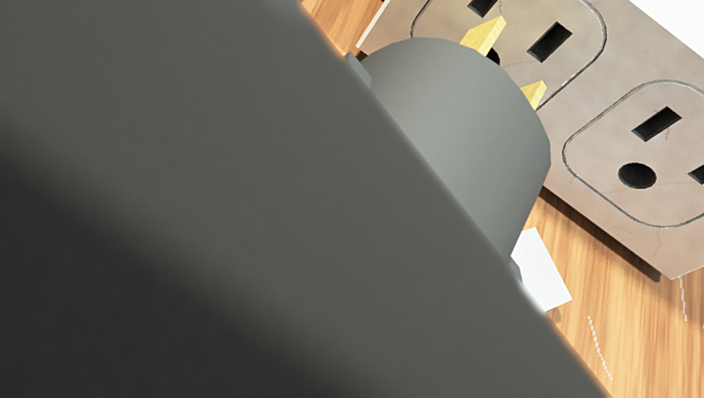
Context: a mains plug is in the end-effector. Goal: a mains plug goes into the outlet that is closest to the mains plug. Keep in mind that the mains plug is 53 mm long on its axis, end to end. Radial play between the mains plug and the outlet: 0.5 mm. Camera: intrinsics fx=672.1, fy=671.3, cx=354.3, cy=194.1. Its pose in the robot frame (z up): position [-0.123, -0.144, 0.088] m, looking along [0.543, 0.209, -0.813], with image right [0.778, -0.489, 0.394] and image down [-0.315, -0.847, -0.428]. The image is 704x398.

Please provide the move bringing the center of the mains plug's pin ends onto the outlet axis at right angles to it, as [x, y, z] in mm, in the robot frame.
[0.0, 0.0, 1.2]

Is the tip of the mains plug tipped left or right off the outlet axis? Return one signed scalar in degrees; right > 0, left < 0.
2

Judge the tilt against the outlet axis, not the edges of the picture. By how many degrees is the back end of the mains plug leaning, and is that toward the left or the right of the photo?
2°, toward the left.

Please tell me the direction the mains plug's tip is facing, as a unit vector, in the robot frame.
[0.89, 0.46, -0.01]

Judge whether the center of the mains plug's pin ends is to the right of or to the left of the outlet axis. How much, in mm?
left, 0.3 mm

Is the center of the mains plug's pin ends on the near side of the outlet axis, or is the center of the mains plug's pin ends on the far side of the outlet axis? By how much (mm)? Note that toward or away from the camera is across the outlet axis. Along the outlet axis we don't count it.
far side, 1.2 mm

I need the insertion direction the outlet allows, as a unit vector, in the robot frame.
[0.87, 0.49, 0.00]

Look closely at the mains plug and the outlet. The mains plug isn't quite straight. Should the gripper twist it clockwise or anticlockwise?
anticlockwise

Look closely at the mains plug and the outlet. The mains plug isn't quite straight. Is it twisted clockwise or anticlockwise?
clockwise

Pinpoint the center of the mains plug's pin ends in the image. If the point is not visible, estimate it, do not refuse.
(483, 67)

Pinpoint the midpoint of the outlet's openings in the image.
(500, 38)

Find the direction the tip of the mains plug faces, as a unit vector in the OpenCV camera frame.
[0.46, -0.67, 0.58]

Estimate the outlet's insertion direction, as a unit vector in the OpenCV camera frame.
[0.44, -0.69, 0.58]

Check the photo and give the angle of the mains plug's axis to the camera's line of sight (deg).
40 degrees

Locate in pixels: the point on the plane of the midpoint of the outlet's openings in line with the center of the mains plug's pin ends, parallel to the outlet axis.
(496, 43)
